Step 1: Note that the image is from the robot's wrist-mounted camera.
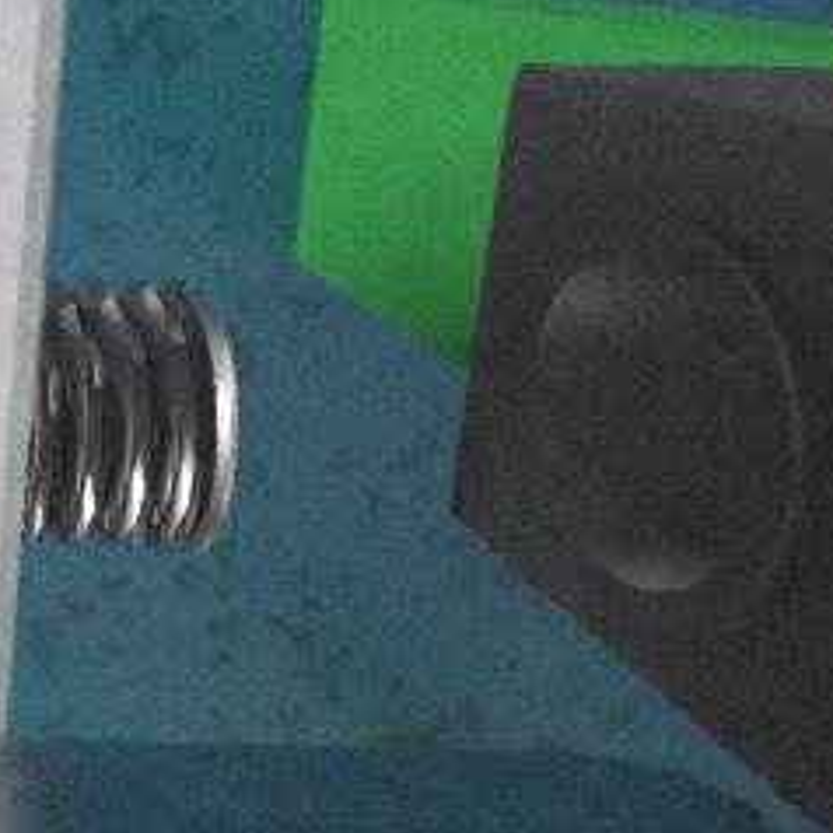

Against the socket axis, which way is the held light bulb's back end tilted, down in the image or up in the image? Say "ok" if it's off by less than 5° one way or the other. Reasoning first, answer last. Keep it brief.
Leading end at [192, 416]
10 mm back along its center line: [87, 413]
If it were straight, that would be at [87, 415]
The difference has a component of 1.8 px up in the image
At about 10.66 px/mm, that's 1.8 / 10.66 = 0.2 mm
Its back end leans asin(0.2 / 10) = 1° that way, so its leading end points down in the image
Answer: ok
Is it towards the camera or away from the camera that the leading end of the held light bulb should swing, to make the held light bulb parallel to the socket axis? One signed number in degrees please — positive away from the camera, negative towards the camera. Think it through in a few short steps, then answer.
If it were straight, the held light bulb would be seen about 71° from end-on
It's seen about 70° from end-on
Its back end leans 71 - 70 = 1° towards the camera, so its leading end points away from the camera
Answer: -1
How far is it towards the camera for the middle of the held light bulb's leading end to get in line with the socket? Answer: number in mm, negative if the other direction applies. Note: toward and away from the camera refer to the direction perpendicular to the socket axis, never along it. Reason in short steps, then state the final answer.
Leading end at [192, 416], socket at [631, 417]
Gap along the axis ≈ 28.5 mm
Pushed straight in, it lands at [493, 419]
Its miss has a component of 137.5 px away from the camera
Scale that way ≈ 7.09 px/mm
Offset = 137.5 / 7.09 = 19.4 mm
Answer: 19.4
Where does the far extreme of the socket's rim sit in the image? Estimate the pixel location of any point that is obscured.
[531, 416]
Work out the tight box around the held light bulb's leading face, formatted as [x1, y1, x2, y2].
[151, 293, 242, 543]
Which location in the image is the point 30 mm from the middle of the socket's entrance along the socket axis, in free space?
[257, 413]
